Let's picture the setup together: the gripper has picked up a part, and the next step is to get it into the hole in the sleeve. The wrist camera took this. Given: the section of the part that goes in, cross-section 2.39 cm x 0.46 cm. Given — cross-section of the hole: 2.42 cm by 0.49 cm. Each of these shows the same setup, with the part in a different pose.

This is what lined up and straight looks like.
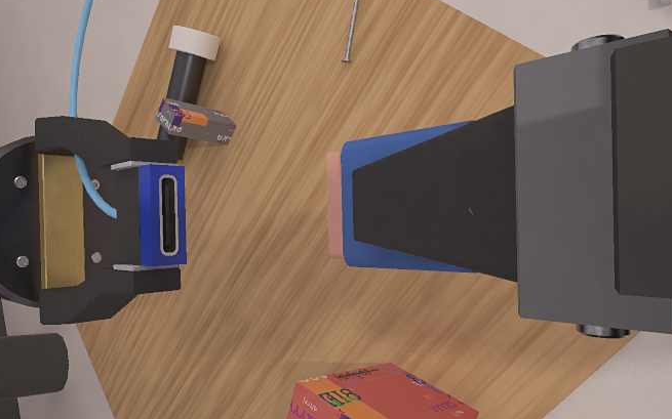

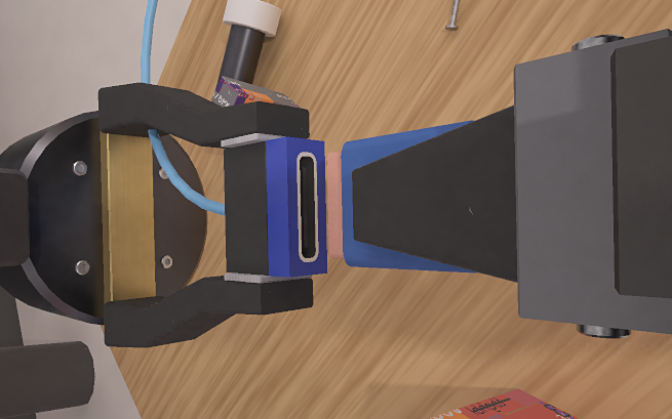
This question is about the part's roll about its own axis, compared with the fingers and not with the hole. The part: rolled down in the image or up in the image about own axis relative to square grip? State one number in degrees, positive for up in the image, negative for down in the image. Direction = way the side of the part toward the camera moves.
0

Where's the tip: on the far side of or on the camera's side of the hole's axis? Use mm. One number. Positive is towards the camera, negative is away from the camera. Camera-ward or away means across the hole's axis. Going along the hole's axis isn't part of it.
0.0

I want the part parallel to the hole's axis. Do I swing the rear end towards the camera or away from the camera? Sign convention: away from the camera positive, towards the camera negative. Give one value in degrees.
0
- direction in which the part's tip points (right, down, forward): [-0.64, 0.01, 0.77]
